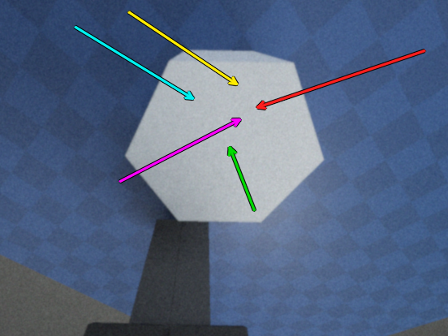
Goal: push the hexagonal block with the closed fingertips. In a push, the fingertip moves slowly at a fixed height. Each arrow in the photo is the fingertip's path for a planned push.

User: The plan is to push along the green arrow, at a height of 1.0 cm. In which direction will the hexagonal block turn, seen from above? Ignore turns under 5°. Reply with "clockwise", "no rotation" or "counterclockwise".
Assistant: no rotation
